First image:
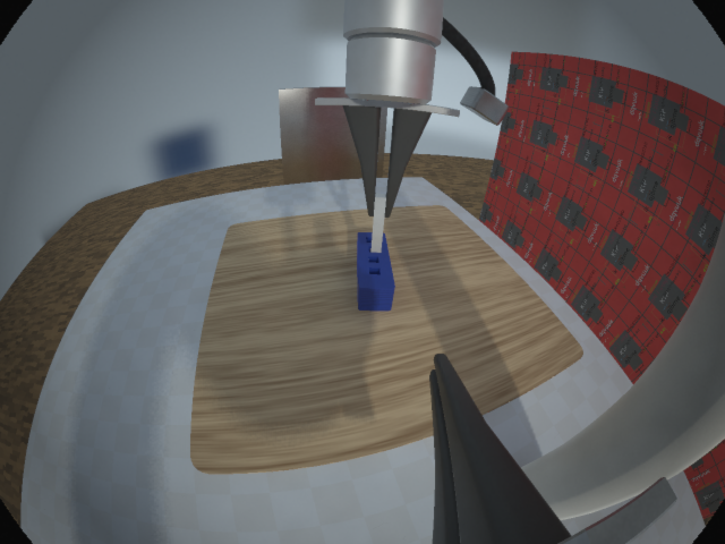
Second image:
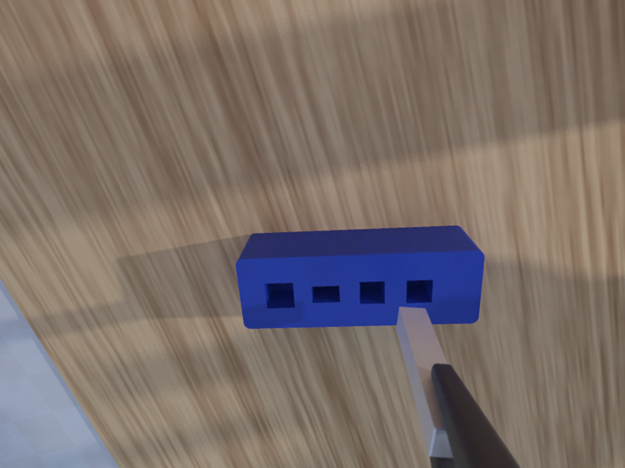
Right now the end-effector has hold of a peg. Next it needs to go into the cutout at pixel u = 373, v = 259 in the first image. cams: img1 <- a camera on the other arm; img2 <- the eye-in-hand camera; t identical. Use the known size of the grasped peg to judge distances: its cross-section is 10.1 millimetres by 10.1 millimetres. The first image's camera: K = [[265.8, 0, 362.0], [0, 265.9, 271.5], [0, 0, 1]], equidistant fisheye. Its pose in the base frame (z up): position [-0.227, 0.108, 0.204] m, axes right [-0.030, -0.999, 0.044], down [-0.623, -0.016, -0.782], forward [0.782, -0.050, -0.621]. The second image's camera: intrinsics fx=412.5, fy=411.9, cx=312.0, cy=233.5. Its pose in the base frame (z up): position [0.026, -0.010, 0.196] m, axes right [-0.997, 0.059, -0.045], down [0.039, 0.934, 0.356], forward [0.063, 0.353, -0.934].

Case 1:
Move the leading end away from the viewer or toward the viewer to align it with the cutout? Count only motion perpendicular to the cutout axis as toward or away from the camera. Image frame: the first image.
away
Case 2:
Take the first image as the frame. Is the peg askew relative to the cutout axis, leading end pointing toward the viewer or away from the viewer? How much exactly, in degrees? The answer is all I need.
0°
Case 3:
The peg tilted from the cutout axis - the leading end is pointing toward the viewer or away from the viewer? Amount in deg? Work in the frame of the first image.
0°
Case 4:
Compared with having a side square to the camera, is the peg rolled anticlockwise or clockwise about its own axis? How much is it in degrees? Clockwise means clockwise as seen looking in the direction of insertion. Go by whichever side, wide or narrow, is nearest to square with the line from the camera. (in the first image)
Hard to tell from this view: probably between 12° clockwise and 39° anticlockwise. I'd look again from closer, or from another side.
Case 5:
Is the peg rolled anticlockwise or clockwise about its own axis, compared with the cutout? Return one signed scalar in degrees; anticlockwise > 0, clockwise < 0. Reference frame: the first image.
-6
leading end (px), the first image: [376, 249]
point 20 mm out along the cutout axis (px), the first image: [374, 244]
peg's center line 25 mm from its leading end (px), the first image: [377, 228]
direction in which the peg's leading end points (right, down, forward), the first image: [-0.04, 0.78, 0.62]
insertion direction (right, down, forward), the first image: [-0.04, 0.78, 0.62]
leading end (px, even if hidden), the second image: [410, 318]
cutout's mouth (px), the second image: [372, 293]
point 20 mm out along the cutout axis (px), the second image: [376, 317]
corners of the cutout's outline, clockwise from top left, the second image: [359, 282], [384, 281], [384, 303], [359, 304]
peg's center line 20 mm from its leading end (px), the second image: [420, 349]
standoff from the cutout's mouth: 22 mm
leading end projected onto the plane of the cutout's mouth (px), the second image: [401, 291]
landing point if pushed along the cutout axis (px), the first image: [374, 266]
